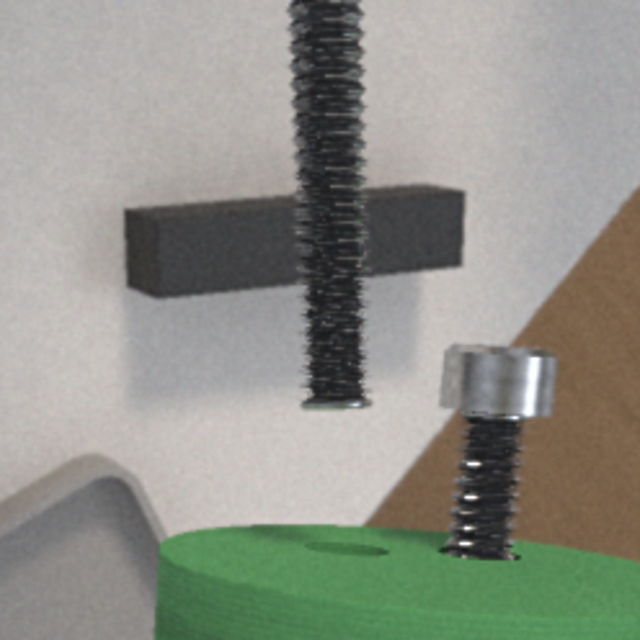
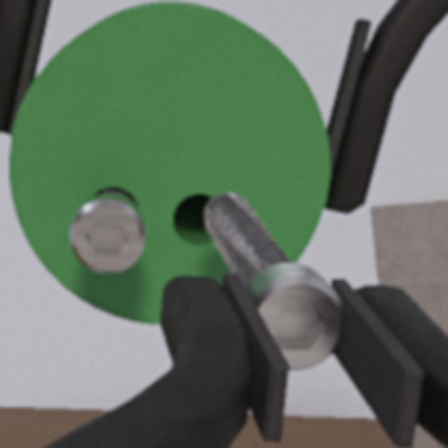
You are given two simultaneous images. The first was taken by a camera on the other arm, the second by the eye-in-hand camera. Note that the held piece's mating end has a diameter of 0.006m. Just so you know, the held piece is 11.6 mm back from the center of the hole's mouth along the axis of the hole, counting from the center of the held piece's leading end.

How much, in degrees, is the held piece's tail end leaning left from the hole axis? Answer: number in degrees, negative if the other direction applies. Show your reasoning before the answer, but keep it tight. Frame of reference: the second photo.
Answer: Leading end at (226, 214)
30 mm back along its center line: (269, 281)
If it were straight, that would be at (238, 265)
The difference has a component of 30.8 px right
At about 9.72 px/mm, that's 30.8 / 9.72 = 3.2 mm
Its tail end leans asin(3.2 / 30) = 6° that way, so its leading end points left
=> -6

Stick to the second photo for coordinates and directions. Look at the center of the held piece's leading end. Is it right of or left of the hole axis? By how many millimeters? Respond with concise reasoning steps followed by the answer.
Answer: Leading end at (226, 214), hole at (199, 219)
Gap along the axis ≈ 11.6 mm
Pushed straight in, it lands at (223, 199)
Its miss has a component of 23.4 px right
Scale that way ≈ 7.48 px/mm
Offset = 23.4 / 7.48 = 3.1 mm
=> 3.1 mm right

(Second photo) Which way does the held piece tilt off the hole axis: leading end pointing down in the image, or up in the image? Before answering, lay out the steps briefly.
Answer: Leading end at (226, 214)
30 mm back along its center line: (269, 281)
If it were straight, that would be at (238, 265)
The difference has a component of 15.4 px down in the image
At about 9.46 px/mm, that's 15.4 / 9.46 = 1.6 mm
Its tail end leans asin(1.6 / 30) = 3° that way, so its leading end points up in the image
=> Up

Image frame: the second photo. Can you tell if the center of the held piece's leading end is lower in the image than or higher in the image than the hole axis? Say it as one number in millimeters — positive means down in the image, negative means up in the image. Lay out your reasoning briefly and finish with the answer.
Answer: Leading end at (226, 214), hole at (199, 219)
Gap along the axis ≈ 11.6 mm
Pushed straight in, it lands at (223, 199)
Its miss has a component of 20.8 px up in the image
Scale that way ≈ 7.38 px/mm
Offset = 20.8 / 7.38 = 2.8 mm
=> -2.8

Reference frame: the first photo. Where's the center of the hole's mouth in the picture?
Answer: (347, 549)

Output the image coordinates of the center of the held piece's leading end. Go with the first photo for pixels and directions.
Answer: (336, 408)

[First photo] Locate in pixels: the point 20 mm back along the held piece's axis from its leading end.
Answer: (329, 144)

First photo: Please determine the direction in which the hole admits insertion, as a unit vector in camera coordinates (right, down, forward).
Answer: [-0.06, 0.97, 0.23]

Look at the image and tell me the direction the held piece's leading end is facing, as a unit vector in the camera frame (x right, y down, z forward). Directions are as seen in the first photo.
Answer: [0.05, 0.98, 0.20]

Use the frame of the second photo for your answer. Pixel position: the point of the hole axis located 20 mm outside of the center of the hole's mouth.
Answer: (202, 249)

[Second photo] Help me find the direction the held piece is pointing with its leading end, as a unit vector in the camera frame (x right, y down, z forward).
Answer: [-0.02, -0.28, 0.96]

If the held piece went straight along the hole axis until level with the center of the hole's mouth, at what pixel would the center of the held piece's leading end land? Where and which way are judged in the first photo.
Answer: (323, 553)

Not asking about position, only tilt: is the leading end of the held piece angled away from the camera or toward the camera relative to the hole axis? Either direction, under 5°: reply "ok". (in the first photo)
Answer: ok
